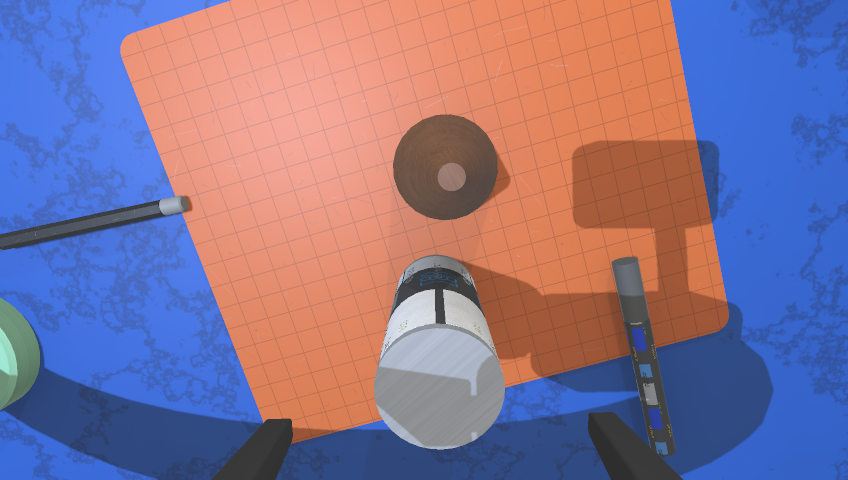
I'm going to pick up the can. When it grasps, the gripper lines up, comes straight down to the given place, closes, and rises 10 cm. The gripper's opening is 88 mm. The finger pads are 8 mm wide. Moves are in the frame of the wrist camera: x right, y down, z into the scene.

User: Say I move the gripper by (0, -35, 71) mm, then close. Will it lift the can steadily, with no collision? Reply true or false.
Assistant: false

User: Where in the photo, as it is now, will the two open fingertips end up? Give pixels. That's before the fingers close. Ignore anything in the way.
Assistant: (336, 288) and (534, 283)

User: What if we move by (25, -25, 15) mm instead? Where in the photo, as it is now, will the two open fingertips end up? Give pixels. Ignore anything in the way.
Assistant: (380, 334) and (648, 328)

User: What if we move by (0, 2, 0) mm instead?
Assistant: (292, 433) and (588, 427)

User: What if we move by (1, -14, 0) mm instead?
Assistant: (296, 381) and (592, 375)
